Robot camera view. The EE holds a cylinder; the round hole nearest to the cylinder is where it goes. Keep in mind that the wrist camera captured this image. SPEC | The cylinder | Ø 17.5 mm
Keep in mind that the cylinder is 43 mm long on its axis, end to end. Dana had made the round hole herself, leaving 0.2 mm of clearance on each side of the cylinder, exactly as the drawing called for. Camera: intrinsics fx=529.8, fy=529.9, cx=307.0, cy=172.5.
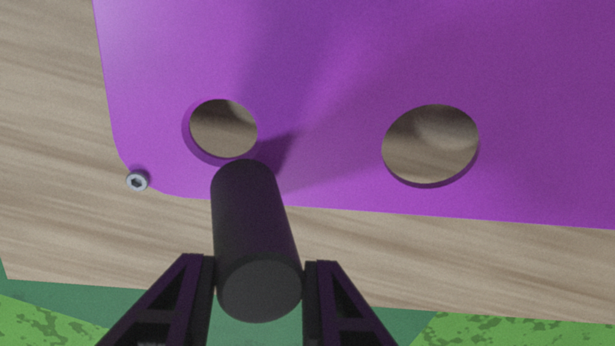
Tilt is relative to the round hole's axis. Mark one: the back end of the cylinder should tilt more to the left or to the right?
left
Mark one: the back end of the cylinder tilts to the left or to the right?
right
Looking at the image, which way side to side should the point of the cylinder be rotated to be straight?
Right
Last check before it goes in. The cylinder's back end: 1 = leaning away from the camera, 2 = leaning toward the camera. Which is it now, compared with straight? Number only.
2
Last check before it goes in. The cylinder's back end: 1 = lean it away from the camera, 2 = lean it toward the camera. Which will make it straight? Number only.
1
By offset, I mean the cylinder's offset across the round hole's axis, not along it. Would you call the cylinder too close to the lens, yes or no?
No
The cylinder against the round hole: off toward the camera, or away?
away
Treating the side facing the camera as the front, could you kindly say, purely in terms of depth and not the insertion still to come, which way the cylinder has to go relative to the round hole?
Toward the front
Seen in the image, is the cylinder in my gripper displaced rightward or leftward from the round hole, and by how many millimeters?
Rightward, 9.4 mm
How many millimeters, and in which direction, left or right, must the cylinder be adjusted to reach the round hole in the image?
9.4 mm, left
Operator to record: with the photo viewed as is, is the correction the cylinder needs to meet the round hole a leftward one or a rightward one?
Leftward
